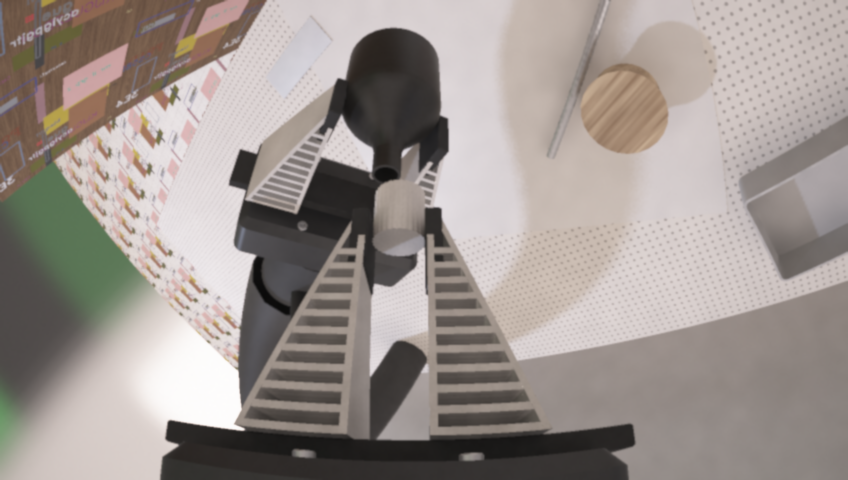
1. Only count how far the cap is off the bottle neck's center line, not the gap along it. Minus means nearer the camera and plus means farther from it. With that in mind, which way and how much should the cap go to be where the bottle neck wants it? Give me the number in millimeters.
+8.4 mm
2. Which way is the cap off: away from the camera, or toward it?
toward
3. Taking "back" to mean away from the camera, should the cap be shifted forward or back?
back
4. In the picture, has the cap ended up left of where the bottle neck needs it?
No
